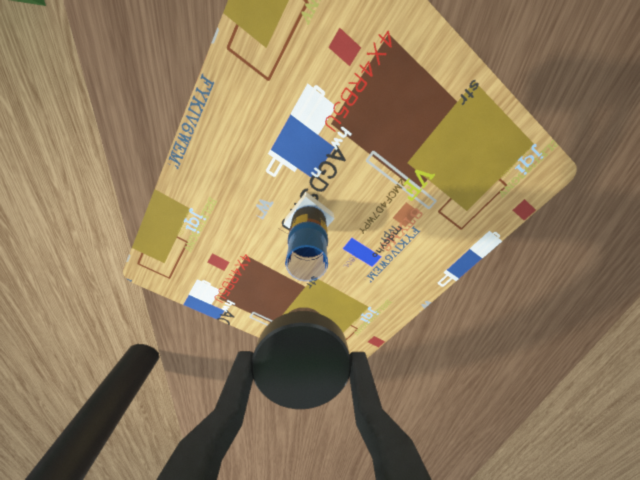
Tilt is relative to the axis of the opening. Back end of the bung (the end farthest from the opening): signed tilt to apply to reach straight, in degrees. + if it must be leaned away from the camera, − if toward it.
15°
